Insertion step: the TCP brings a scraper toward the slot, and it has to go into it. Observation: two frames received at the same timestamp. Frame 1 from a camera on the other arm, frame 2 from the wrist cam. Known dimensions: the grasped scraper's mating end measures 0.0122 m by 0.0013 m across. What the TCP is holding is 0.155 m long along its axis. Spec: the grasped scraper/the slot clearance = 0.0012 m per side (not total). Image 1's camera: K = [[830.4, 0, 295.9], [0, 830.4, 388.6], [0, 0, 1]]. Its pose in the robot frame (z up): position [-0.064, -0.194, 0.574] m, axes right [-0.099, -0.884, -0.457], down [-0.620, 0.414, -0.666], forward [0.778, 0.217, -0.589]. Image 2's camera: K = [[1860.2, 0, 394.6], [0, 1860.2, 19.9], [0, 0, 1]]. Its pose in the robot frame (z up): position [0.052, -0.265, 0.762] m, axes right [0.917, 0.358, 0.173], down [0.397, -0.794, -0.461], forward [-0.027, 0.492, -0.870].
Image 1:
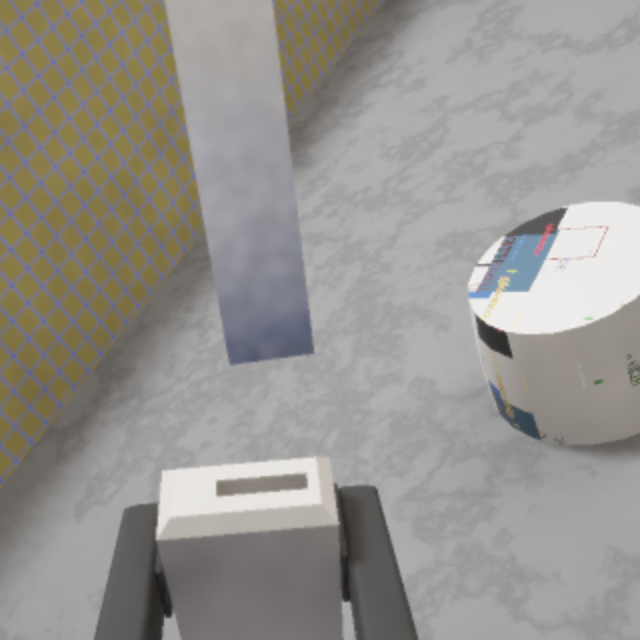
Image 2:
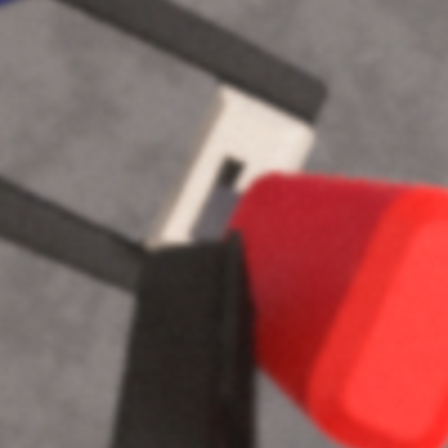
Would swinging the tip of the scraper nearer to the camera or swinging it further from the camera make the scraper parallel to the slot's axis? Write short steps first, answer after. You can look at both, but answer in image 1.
If it were straight, the scraper would be seen about 53° from end-on
It's seen about 64° from end-on
Its back end leans 64 - 53 = 11° further from the camera, so its tip points nearer to the camera
Final answer: Further
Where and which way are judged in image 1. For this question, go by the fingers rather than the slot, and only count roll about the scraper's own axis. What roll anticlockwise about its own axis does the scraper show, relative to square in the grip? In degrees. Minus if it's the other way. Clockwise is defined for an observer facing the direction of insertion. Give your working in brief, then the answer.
Across its tip, its midline runs from x=229, y=364 to x=314, y=352
Square in the fingers, that would run from x=235, y=373 to x=307, y=344
So it's rolled about 30° clockwise
Final answer: -30
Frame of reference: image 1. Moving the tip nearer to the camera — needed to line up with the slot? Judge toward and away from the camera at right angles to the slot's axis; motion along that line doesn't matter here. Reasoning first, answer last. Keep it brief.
Tip at x=271, y=358, slot at x=262, y=484
Gap along the axis ≈ 23.7 mm
Pushed straight in, it lands at x=283, y=477
Its miss has a component of 4.8 px further from the camera
Scale that way ≈ 4.47 px/mm
Offset = 4.8 / 4.47 = 1.1 mm
Final answer: Yes
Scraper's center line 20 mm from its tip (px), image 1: x=251, y=222
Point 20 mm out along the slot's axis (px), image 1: x=250, y=386
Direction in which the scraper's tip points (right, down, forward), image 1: [0.12, 0.87, 0.48]
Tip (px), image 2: x=199, y=224
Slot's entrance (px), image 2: x=216, y=199
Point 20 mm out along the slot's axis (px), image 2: x=205, y=199
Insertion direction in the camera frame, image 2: [-0.01, 0.10, 0.99]
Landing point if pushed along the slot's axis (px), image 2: x=213, y=223
